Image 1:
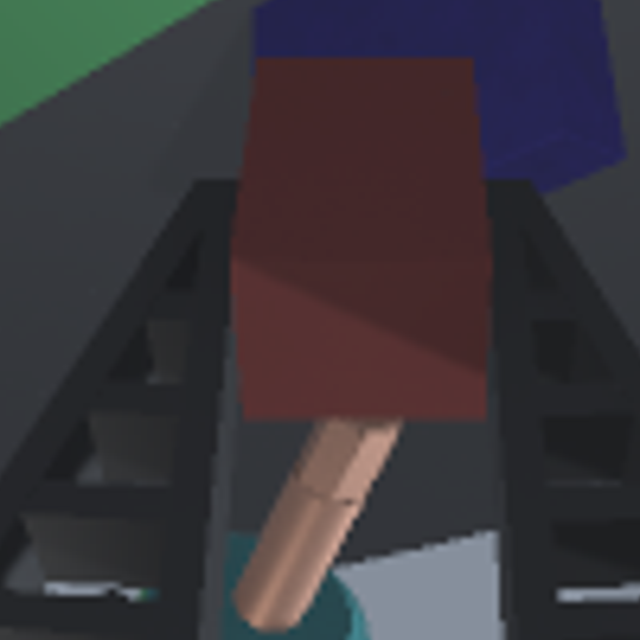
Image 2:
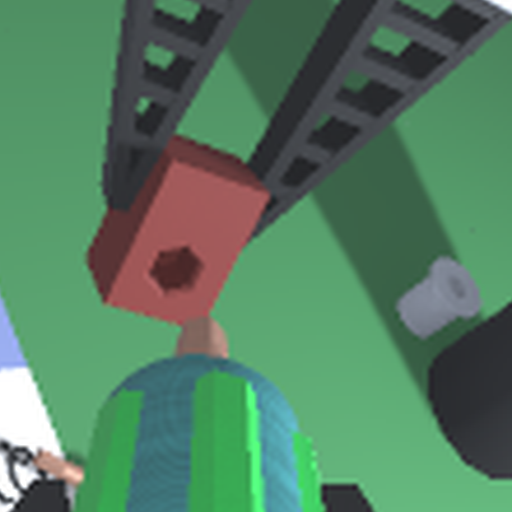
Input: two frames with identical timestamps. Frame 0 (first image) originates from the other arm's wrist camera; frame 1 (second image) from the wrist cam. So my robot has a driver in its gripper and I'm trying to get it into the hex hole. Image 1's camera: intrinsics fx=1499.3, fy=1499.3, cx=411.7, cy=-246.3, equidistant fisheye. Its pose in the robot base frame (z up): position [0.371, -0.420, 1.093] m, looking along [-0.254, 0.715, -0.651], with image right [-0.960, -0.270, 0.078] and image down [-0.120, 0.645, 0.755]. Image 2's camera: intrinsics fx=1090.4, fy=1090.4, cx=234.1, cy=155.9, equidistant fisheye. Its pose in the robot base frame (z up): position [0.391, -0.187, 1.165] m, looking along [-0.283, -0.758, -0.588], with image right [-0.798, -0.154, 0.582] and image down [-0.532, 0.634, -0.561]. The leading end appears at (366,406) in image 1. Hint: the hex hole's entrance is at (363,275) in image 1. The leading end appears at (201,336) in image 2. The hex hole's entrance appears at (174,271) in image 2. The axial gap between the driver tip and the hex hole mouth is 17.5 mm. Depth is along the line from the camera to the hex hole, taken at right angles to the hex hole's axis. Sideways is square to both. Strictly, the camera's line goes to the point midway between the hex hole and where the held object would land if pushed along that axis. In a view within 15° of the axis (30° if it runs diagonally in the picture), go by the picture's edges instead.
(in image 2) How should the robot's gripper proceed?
Tilt the driver's back end 11 degrees right and 17 degrees to the far side, pivoting on its leading end. Shift the driver 1.2 mm right and 1.1 mm to the near side. Then slide it straight in.
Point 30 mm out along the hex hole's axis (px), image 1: (368,506)
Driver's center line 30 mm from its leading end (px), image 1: (271,595)
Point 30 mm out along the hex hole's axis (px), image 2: (231,374)
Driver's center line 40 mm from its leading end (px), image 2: (196,471)
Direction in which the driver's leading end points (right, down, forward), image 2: [-0.01, -0.23, 0.97]
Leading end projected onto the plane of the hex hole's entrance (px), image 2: (170,279)
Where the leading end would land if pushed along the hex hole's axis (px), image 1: (363,263)

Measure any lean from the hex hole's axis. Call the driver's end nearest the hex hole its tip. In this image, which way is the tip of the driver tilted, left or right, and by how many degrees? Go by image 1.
Right, 20 degrees

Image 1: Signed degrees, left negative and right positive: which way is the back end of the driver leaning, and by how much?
-20°
